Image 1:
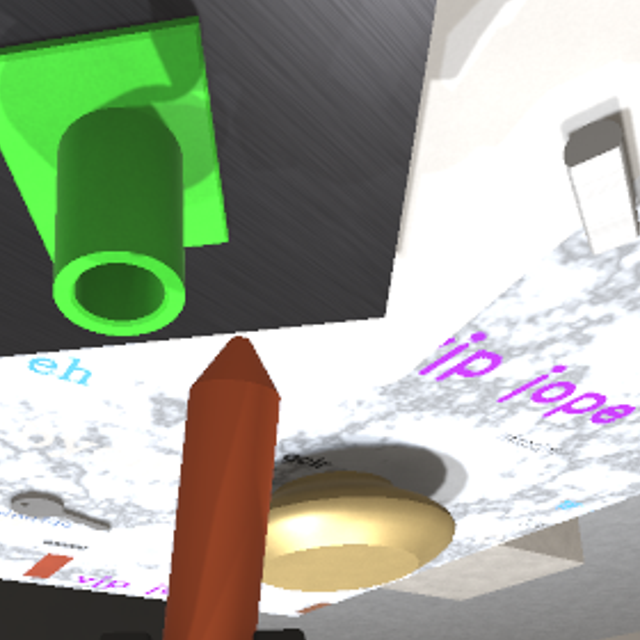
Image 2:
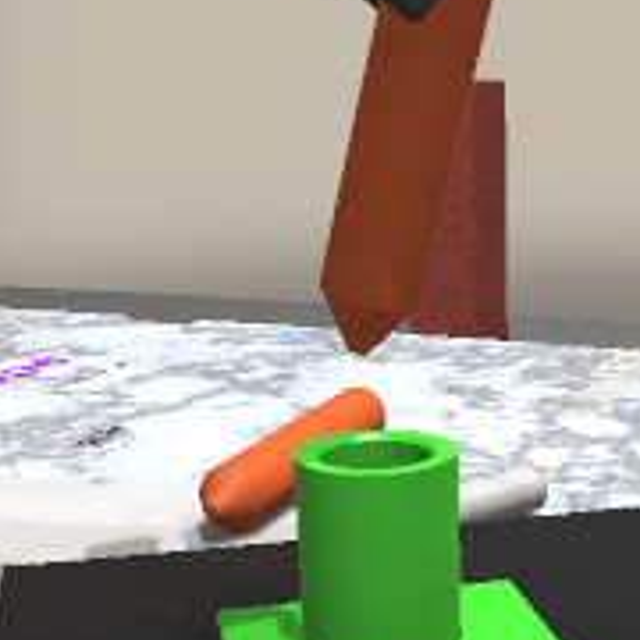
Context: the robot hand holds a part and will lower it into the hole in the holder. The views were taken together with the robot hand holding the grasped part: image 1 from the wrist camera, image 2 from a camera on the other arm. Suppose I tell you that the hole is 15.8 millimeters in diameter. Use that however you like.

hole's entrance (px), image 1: [119, 296]
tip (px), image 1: [240, 340]
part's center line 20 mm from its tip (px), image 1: [228, 458]
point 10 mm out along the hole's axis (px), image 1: [119, 348]
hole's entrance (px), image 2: [375, 451]
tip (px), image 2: [358, 351]
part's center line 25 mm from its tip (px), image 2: [392, 191]
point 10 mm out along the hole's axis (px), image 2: [372, 380]
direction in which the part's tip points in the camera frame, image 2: [-0.23, 0.91, 0.33]
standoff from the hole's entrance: 9.8 mm
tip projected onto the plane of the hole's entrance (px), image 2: [360, 414]
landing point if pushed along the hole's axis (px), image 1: [238, 289]
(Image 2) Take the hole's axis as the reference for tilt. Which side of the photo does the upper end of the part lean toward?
The right.
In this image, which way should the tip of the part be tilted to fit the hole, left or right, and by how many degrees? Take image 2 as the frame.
Right, 13 degrees
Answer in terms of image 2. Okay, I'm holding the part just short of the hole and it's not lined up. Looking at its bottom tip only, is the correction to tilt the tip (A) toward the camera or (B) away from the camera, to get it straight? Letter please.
A
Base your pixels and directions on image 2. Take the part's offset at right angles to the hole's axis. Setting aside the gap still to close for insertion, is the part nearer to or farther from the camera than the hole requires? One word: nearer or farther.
farther
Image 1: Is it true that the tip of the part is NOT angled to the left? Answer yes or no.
yes
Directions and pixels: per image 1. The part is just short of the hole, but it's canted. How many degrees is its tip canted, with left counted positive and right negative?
-7°
